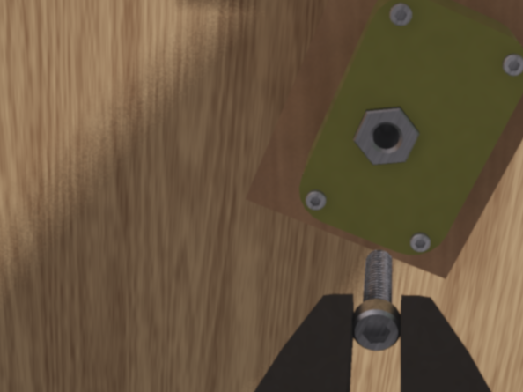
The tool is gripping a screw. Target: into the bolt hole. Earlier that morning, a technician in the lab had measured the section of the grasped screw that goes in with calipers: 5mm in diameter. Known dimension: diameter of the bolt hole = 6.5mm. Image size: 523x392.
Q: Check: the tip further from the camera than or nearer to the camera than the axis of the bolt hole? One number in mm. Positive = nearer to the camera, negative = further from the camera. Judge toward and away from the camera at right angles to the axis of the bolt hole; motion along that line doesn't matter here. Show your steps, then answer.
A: Tip at [379, 260], bolt hole at [386, 137]
Gap along the axis ≈ 44.8 mm
Pushed straight in, it lands at [382, 164]
Its miss has a component of 27.2 px further from the camera
Scale that way ≈ 3.82 px/mm
Offset = 27.2 / 3.82 = 7.1 mm
=> -7.1
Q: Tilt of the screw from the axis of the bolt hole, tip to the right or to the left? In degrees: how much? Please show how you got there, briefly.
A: Tip at [379, 260]
20 mm back along its center line: [376, 326]
If it were straight, that would be at [376, 326]
The difference has a component of 0.0 px to the right
At about 6.31 px/mm, that's 0.0 / 6.31 = 0.0 mm
Its back end leans asin(0.0 / 20) = 0° that way
=> 0°
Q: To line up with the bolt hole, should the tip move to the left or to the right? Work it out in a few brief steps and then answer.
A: Tip at [379, 260], bolt hole at [386, 137]
Gap along the axis ≈ 44.8 mm
Pushed straight in, it lands at [382, 164]
Its miss has a component of 2.6 px to the left
Scale that way ≈ 4.12 px/mm
Offset = 2.6 / 4.12 = 0.6 mm
=> Right
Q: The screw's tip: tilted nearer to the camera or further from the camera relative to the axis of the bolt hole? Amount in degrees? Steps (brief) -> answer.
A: If it were straight, the screw would be seen about 31° from end-on
It's seen about 31° from end-on
Its back end leans 31 - 31 = 0°
=> 0°
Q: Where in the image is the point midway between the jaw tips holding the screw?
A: [377, 308]
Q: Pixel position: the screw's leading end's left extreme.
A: [365, 260]
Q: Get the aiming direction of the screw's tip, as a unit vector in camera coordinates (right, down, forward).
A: [0.02, -0.34, 0.94]
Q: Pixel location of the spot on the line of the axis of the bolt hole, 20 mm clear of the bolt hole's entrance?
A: [385, 171]
